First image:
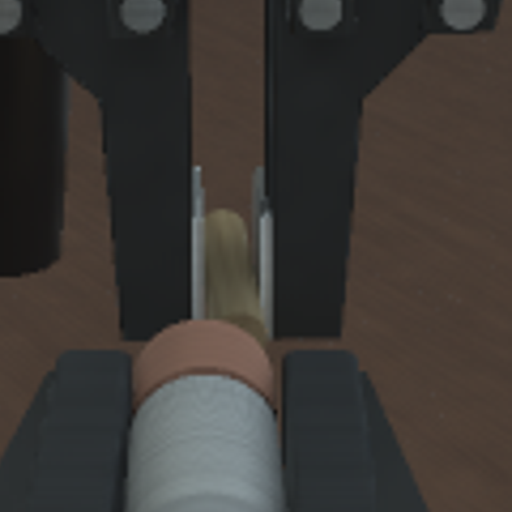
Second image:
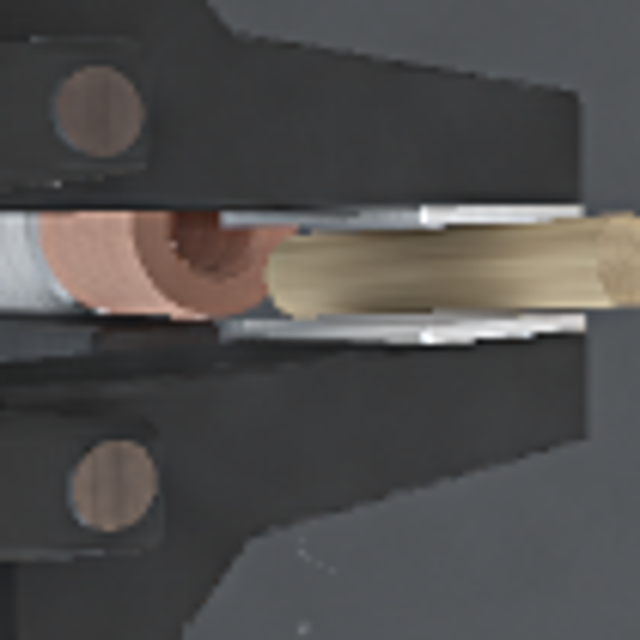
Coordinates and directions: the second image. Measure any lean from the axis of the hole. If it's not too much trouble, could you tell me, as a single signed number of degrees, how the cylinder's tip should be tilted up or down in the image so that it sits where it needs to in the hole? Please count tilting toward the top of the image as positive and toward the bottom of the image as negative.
+2°
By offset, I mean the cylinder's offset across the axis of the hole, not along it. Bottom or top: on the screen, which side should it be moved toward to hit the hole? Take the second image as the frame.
top
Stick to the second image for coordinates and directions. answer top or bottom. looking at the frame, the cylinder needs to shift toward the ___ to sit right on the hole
top
